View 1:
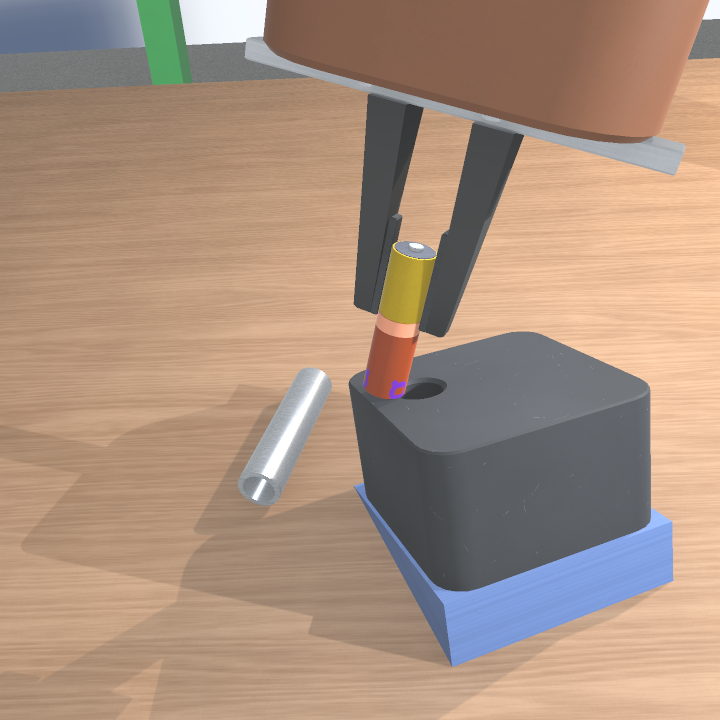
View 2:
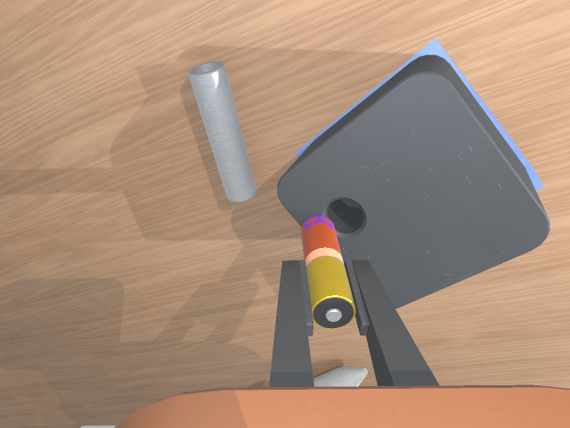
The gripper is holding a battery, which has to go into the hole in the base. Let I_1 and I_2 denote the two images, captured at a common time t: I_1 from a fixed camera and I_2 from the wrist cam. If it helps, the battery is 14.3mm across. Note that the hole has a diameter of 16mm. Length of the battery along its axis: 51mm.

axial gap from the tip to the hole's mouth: 2.4 mm
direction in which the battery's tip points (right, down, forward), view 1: [-0.17, 0.85, 0.50]

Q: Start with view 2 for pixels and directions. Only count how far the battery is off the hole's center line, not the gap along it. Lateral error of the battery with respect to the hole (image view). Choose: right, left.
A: Left

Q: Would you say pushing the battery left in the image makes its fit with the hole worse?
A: Yes

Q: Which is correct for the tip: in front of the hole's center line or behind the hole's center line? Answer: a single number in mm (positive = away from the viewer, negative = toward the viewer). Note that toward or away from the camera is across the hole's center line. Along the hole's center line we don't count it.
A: +9.3
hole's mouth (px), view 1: (419, 388)

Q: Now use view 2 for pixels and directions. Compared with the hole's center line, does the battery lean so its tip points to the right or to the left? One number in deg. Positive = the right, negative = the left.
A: -20

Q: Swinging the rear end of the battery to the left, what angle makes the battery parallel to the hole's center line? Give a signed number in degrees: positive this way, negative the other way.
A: +20
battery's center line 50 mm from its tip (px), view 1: (415, 249)
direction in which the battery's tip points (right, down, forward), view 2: [-0.01, -0.52, 0.85]
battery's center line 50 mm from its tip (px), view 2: (333, 313)
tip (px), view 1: (383, 388)
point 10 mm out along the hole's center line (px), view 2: (338, 229)
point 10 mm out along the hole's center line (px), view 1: (416, 360)
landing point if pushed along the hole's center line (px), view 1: (384, 394)
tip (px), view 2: (317, 229)
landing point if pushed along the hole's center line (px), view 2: (318, 227)
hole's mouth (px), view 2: (343, 218)
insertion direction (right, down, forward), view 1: [0.14, 0.93, 0.34]

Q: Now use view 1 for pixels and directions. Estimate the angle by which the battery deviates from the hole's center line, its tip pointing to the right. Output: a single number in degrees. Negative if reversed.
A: -18

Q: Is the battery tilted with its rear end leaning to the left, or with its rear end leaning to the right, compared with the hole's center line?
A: right
